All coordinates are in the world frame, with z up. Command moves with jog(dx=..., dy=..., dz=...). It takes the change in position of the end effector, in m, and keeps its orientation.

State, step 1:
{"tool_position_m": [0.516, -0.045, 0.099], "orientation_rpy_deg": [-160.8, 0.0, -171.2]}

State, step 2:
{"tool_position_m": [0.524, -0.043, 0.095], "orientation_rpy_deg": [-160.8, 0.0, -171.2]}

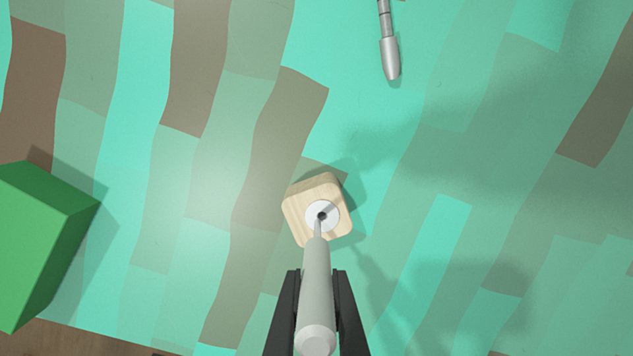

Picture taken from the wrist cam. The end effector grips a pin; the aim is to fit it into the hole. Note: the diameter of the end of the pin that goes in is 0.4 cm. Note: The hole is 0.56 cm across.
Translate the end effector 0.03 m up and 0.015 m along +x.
jog(dx=0.015, dy=0.000, dz=0.030)
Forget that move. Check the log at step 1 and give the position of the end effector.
[0.516, -0.045, 0.099]
